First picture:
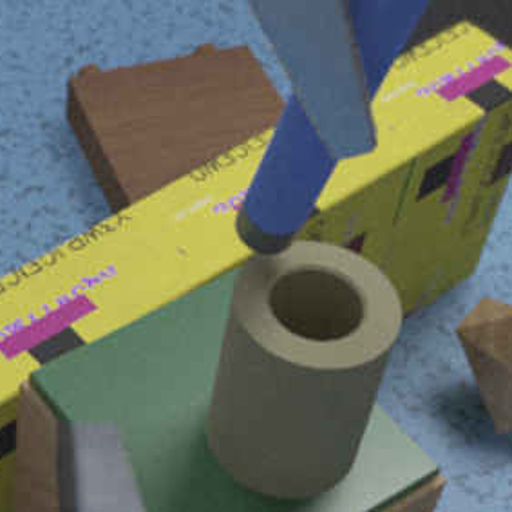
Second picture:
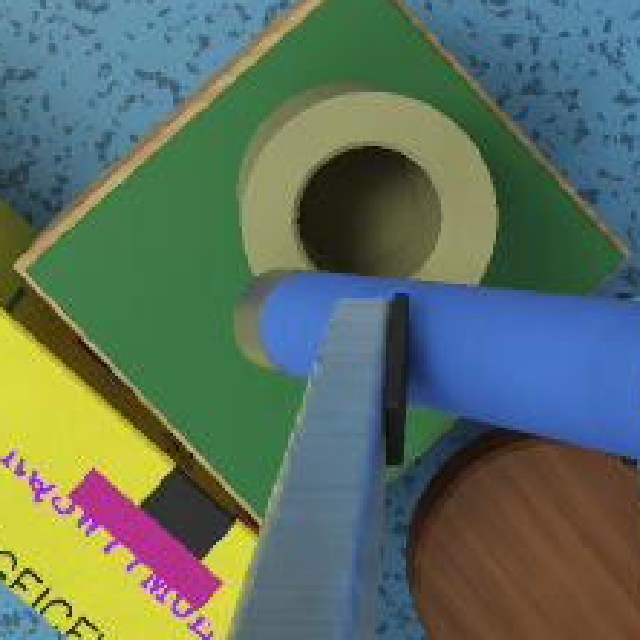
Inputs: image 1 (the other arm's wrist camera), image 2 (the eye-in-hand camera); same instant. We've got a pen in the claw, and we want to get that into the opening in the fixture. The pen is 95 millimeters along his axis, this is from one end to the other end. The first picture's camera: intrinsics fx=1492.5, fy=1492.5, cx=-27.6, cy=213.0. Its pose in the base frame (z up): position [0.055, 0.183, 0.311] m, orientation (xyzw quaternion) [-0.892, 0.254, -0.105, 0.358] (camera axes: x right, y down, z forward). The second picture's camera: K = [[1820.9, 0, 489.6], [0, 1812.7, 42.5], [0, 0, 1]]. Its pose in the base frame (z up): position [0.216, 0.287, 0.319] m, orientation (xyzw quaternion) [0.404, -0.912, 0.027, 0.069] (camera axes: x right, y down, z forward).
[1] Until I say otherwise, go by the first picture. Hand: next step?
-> Swing the pen's back end 7 deg left and 17 deg away from the camera, pivoting on its leading end. Move the pen 11.1 mm right and 8.7 mm towards the camera. Then slide it straight in.
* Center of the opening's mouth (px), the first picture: (316, 302)
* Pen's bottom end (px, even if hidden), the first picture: (265, 228)
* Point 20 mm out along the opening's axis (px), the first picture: (338, 219)
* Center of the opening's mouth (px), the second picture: (370, 219)
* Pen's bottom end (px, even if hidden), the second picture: (278, 318)
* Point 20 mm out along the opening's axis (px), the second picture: (387, 239)
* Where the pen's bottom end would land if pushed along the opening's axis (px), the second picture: (277, 310)
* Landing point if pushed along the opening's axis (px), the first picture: (260, 250)
